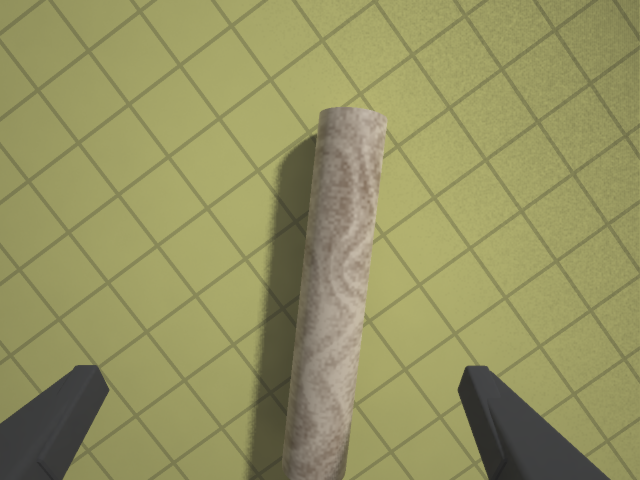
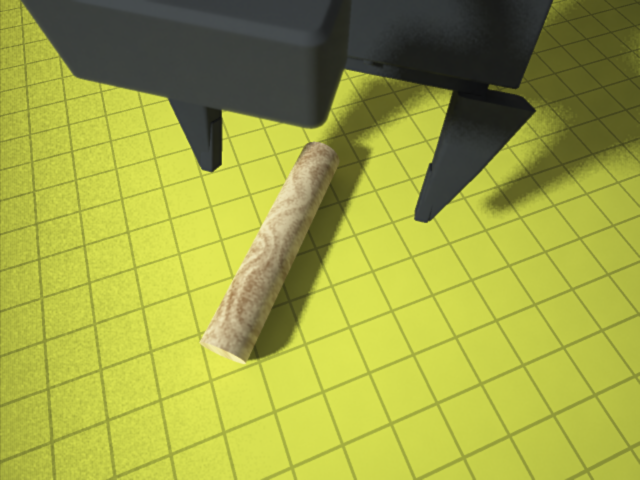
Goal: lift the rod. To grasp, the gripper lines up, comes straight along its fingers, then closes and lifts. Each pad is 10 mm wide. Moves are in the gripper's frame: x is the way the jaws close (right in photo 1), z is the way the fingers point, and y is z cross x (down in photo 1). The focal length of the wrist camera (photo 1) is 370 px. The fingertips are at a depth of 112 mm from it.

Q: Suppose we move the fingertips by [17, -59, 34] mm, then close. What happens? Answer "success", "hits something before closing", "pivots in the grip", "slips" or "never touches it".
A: never touches it

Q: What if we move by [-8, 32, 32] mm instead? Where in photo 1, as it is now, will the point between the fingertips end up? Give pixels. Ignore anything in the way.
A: [273, 359]

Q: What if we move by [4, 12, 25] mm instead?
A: [300, 341]
